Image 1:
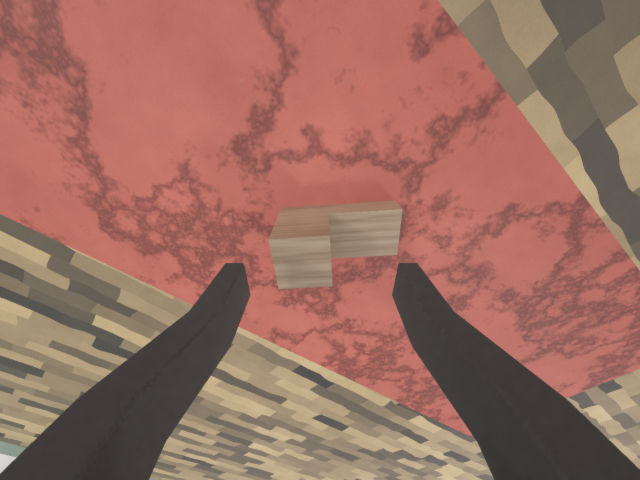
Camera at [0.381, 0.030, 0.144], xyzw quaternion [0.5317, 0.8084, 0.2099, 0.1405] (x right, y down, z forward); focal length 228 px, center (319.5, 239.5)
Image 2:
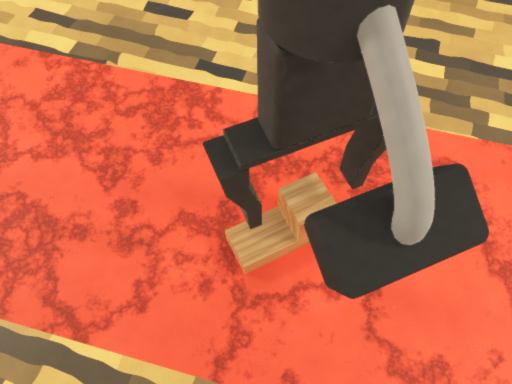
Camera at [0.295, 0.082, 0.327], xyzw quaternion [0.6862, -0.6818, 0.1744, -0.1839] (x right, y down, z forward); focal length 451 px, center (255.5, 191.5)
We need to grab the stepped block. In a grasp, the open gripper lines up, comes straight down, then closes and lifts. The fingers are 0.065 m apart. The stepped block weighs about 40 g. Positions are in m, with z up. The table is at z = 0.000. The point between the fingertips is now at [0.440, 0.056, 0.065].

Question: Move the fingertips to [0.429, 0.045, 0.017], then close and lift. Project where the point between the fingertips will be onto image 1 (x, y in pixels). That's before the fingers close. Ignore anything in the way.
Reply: [311, 210]

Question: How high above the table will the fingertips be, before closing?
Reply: 0.017 m

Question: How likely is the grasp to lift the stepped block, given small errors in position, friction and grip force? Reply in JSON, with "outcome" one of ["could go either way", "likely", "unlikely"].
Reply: {"outcome": "likely"}
